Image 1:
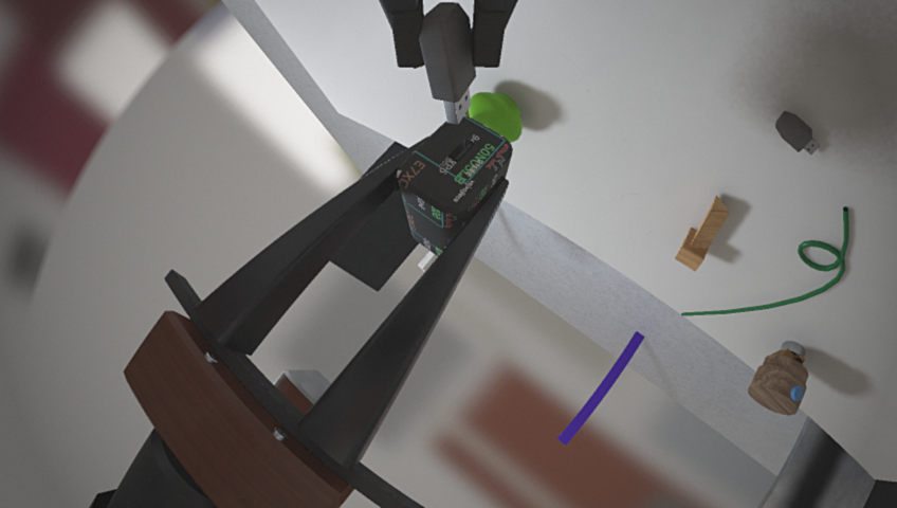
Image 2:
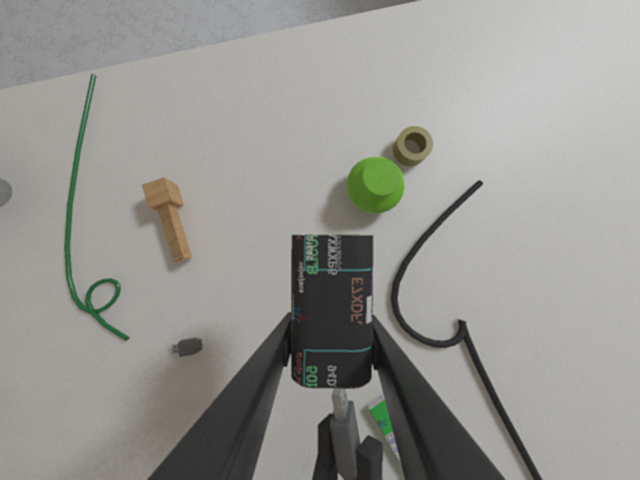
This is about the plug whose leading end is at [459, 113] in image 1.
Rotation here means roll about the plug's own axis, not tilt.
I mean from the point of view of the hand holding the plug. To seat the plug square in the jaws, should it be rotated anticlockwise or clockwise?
Anticlockwise

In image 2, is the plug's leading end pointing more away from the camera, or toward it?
Toward

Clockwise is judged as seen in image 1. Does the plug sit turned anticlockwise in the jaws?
No
